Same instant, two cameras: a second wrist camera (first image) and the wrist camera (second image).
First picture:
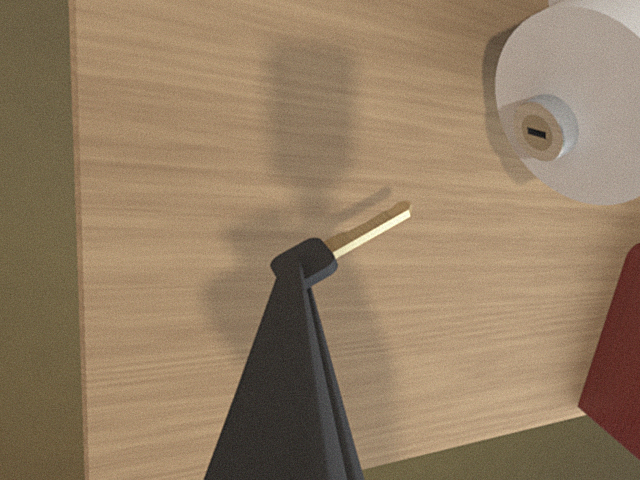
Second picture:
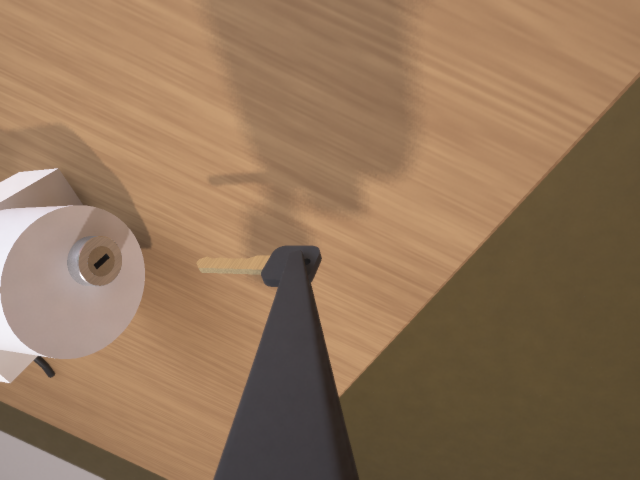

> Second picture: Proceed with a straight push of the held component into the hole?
Yes. It's lined up and straight, so guide it straight in.

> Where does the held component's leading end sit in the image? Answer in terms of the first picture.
[409, 204]

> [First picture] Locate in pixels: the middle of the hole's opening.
[536, 132]

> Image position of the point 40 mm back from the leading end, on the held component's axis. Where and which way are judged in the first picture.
[311, 259]

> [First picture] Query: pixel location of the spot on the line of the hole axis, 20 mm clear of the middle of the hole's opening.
[493, 157]

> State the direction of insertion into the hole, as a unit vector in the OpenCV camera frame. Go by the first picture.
[0.87, -0.48, 0.14]

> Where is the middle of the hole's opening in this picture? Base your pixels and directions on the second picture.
[101, 261]

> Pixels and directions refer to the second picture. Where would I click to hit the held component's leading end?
[199, 263]

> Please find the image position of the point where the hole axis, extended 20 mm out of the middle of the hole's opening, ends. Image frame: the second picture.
[133, 262]

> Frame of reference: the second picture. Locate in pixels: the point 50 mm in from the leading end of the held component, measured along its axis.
[308, 265]

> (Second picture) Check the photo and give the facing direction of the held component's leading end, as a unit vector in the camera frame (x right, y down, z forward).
[-0.94, 0.00, 0.35]

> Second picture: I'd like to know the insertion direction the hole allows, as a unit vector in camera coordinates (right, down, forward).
[-0.94, 0.00, 0.35]

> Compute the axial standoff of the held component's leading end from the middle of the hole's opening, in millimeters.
56 mm

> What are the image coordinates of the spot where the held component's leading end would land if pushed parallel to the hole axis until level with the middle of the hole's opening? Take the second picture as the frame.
[101, 261]

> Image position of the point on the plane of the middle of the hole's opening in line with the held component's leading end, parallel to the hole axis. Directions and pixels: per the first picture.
[536, 133]
